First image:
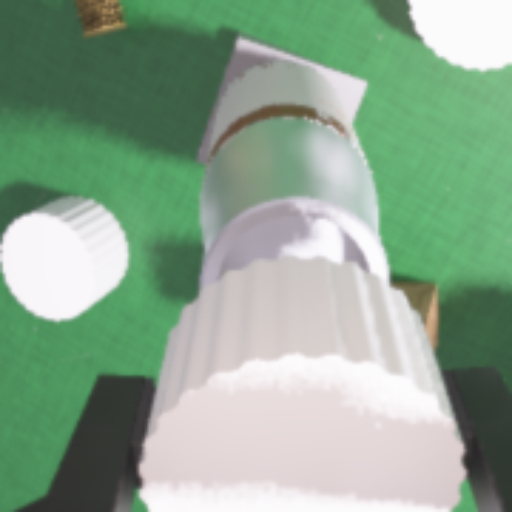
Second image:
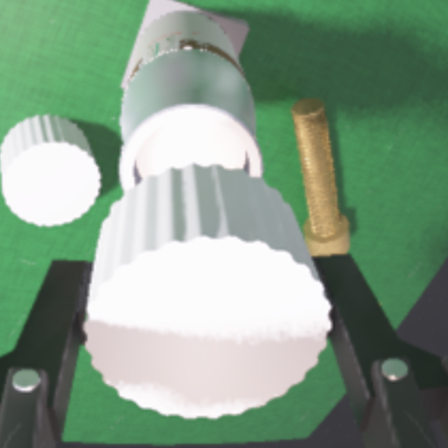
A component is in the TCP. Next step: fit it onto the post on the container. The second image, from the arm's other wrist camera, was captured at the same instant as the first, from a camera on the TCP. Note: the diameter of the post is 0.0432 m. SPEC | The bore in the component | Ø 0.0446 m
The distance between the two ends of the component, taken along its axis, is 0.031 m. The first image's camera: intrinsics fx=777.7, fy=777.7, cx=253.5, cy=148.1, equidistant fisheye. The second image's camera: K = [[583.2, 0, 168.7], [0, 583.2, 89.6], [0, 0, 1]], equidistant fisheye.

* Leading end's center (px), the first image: (298, 374)
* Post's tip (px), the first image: (295, 287)
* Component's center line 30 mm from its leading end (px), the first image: (302, 484)
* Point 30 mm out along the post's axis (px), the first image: (301, 359)
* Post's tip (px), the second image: (191, 173)
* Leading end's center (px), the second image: (200, 253)
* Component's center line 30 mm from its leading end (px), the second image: (208, 336)
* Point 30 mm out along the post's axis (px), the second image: (194, 225)
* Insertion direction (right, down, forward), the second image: [0.01, -0.31, 0.95]
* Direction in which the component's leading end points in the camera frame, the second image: [-0.01, -0.31, 0.95]
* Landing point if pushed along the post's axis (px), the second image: (195, 181)
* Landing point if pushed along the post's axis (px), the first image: (291, 277)

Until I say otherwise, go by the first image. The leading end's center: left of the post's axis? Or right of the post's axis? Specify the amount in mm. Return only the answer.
Left, 0.8 mm

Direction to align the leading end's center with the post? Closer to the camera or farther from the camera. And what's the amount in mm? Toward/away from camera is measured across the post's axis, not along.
Farther, 2.7 mm

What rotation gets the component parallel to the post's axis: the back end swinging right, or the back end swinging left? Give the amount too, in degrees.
Right, 1 deg
